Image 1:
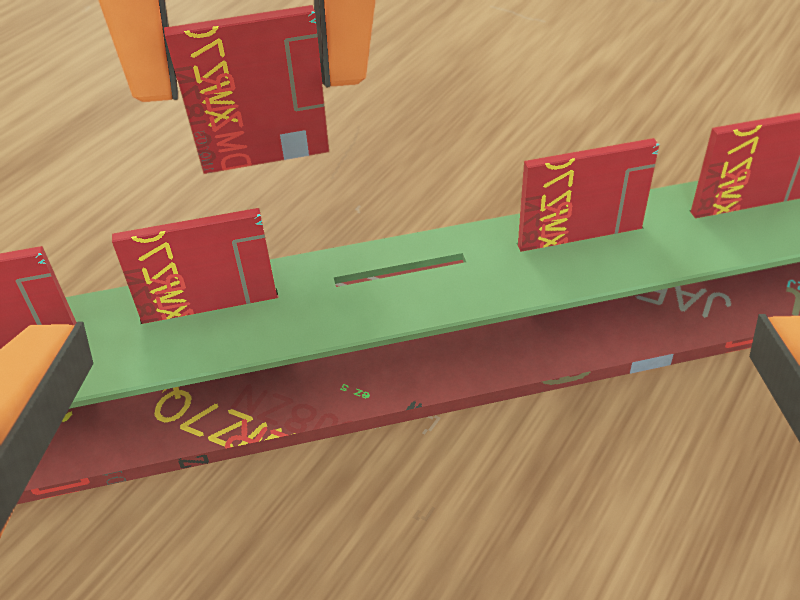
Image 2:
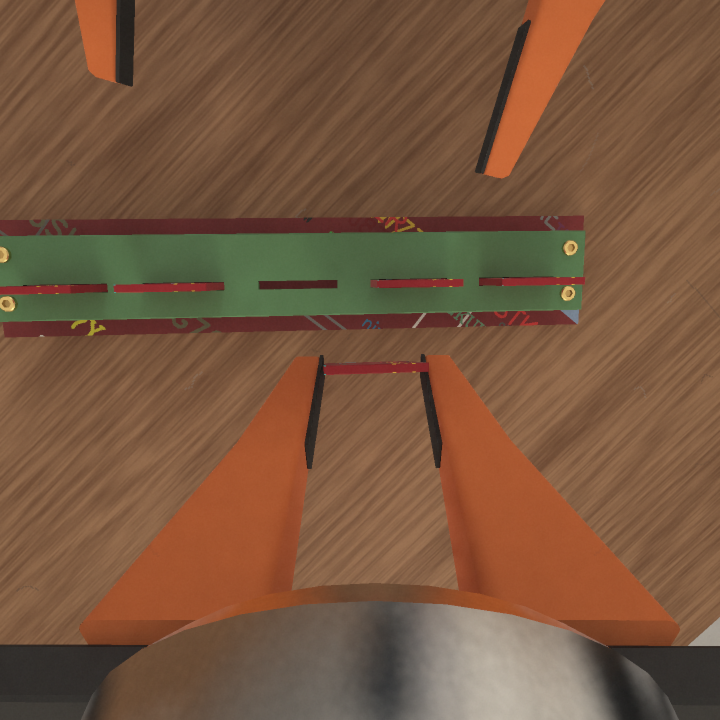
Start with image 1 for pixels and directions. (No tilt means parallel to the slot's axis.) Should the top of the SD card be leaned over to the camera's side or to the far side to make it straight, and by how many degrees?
To the far side, 10 degrees.

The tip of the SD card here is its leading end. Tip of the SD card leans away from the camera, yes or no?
Yes

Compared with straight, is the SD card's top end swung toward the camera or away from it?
The top end is swung toward the camera.

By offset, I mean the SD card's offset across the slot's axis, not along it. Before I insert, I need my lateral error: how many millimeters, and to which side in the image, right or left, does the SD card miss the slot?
22.2 mm, left

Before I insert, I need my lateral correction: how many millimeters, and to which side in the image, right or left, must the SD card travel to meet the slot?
22.2 mm, right

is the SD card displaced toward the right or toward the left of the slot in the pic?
toward the left

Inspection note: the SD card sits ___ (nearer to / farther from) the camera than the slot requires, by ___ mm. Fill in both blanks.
Farther from, 22.0 mm

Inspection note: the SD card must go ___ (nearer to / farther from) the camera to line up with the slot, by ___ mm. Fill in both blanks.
Nearer to, 22.0 mm
